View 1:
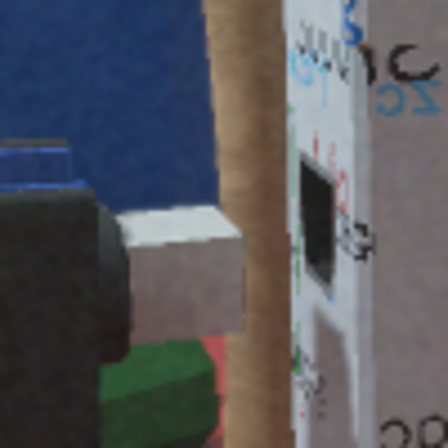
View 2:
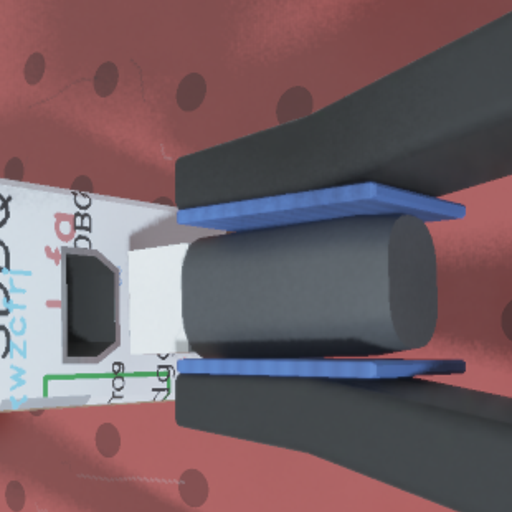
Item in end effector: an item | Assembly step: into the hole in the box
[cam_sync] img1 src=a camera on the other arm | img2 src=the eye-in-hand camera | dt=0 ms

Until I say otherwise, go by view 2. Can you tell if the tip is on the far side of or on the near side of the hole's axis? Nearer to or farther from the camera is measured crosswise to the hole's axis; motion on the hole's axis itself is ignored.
far side
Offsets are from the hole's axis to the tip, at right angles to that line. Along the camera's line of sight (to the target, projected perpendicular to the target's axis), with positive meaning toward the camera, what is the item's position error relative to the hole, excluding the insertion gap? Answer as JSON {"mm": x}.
{"mm": -4.1}
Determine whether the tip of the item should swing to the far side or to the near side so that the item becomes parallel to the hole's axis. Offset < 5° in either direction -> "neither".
neither
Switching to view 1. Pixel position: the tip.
[231, 269]
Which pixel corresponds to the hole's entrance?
[317, 223]
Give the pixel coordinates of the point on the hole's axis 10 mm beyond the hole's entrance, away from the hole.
[222, 230]
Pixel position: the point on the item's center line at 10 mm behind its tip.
[134, 279]
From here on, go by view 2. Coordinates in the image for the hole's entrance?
[91, 306]
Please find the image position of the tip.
[150, 304]
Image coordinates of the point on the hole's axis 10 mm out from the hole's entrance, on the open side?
[136, 303]
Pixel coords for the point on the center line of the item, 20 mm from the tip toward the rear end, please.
[257, 295]
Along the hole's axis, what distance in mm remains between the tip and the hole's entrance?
9.2 mm
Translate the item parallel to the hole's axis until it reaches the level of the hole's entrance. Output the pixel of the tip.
[109, 306]
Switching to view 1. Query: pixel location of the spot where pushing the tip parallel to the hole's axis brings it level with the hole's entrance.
[318, 262]
